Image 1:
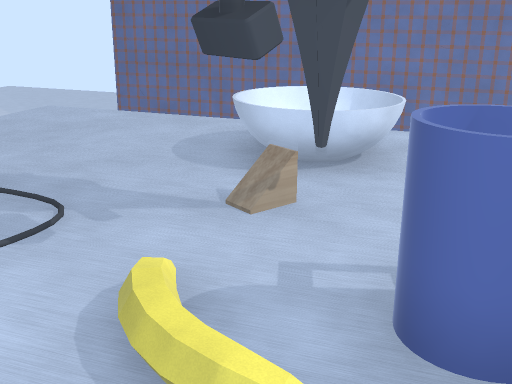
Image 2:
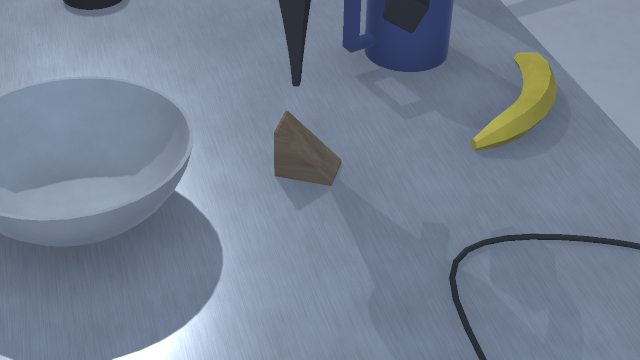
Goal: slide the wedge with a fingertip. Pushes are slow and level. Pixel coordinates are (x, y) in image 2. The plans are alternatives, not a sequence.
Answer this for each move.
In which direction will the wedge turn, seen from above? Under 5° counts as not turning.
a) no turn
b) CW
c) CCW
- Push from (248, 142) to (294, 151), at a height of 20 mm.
c
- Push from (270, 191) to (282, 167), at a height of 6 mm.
b
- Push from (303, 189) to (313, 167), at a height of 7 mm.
c
